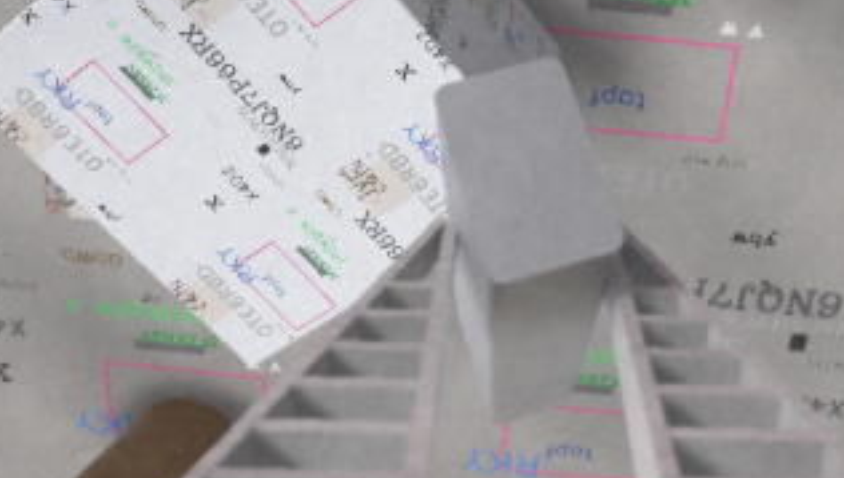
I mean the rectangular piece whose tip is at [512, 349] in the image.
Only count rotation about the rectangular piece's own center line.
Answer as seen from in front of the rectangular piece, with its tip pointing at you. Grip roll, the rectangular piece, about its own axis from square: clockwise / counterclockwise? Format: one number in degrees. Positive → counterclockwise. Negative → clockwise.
-18
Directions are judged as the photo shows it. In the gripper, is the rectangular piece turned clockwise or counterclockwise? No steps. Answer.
Counterclockwise
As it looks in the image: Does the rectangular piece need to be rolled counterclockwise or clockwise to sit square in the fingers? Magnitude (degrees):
Clockwise, 18°
